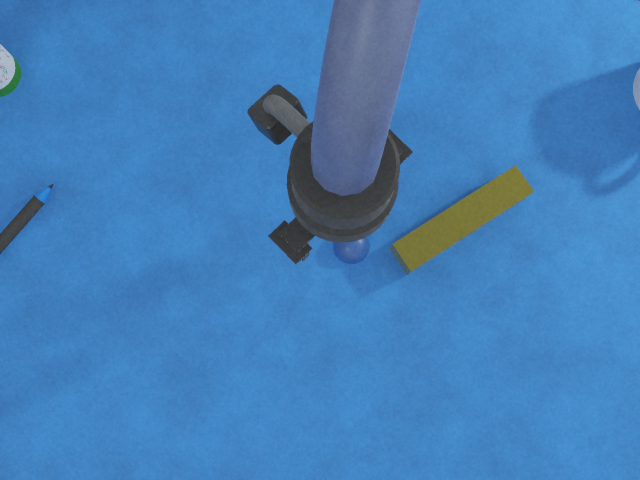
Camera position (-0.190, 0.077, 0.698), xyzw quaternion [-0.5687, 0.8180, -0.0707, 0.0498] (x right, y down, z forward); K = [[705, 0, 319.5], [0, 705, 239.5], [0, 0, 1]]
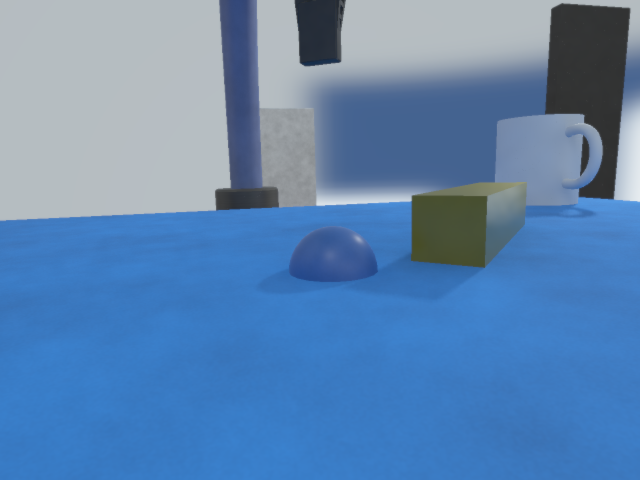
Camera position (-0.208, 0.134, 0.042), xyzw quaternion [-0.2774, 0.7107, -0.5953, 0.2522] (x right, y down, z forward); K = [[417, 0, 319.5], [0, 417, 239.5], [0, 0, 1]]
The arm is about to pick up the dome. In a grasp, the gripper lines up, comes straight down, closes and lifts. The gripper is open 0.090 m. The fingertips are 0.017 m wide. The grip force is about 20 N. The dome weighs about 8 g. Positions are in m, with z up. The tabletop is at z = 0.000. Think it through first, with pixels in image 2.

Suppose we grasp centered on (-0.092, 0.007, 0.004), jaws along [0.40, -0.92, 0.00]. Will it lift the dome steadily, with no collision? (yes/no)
Open fingertips: (291, 289) and (361, 242)
Their height above the table: 0.004 m
Way in: clear.
The fingers overlap it by 0.014 m from their tips.
Width at the pads: 0.035 m
Once gripped, the pads press on it about 15° from head-on.
Weight: about 8 g
Center of mass: (332, 254), 0.000 m horizontally from the middle of where it's gripped
The pads can hold that.
Answer: yes
